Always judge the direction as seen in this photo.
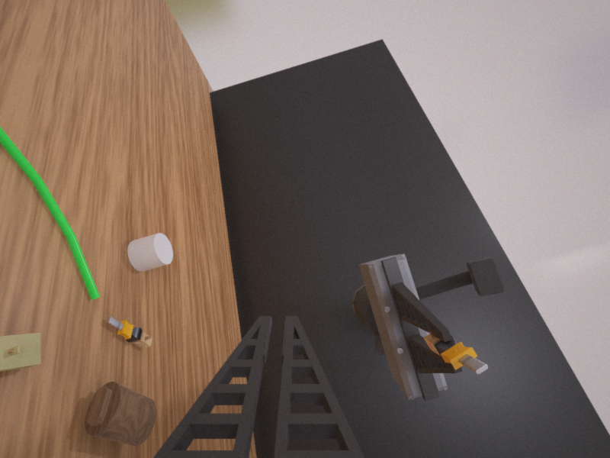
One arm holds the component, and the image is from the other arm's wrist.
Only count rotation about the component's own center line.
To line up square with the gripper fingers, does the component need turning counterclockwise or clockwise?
Clockwise
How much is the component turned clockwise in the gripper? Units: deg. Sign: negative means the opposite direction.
-14.7
